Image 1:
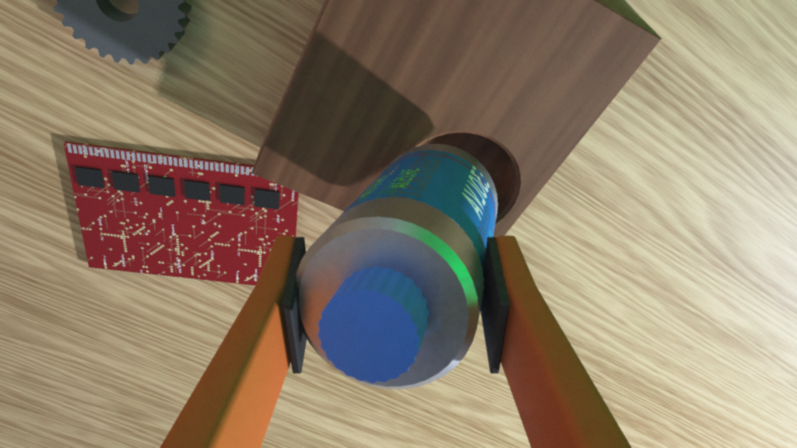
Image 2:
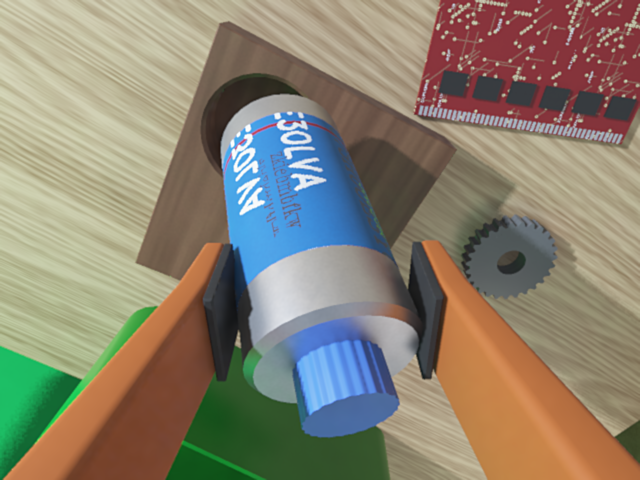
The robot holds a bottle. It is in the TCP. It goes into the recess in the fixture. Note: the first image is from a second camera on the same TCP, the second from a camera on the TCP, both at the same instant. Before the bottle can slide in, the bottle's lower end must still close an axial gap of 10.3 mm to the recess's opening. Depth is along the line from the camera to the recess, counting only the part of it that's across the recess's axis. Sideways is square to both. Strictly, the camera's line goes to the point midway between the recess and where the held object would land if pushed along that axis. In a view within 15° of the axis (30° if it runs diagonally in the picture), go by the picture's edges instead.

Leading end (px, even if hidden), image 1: [437, 201]
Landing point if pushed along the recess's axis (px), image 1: [435, 186]
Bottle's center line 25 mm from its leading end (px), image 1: [426, 223]
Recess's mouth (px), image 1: [457, 187]
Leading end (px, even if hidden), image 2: [280, 146]
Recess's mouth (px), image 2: [262, 137]
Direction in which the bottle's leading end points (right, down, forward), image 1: [0.21, -0.31, 0.93]
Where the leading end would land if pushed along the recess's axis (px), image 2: [282, 138]
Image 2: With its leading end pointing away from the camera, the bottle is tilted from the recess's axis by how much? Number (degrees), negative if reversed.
-13
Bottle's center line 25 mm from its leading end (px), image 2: [292, 190]
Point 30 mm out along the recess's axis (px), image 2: [251, 163]
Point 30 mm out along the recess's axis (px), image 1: [464, 237]
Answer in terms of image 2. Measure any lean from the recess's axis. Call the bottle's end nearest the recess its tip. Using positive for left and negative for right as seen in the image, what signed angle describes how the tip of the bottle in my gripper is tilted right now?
18°
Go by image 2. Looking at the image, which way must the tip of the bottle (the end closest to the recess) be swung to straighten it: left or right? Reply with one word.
right
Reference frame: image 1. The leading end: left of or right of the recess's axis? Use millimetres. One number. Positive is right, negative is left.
-8
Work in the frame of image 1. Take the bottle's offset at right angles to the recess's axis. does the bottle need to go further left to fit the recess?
no
